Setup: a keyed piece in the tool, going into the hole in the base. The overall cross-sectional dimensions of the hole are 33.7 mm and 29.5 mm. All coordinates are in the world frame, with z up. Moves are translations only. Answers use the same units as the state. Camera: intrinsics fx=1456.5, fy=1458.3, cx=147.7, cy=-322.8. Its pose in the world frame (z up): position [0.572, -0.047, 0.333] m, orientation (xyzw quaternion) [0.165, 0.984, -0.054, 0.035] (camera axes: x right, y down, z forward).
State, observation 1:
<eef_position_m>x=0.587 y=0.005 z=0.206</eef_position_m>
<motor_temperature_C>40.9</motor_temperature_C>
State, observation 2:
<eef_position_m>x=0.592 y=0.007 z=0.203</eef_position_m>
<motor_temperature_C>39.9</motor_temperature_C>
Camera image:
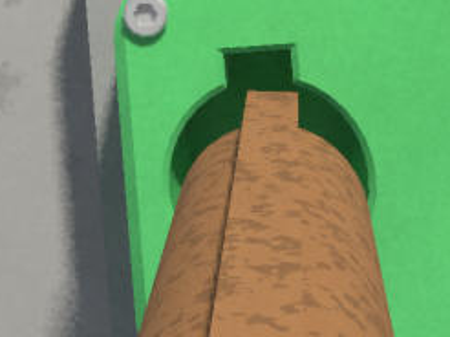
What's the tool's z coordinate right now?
0.203 m
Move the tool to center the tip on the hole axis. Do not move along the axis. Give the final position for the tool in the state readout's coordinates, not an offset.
x=0.592 y=0.006 z=0.203
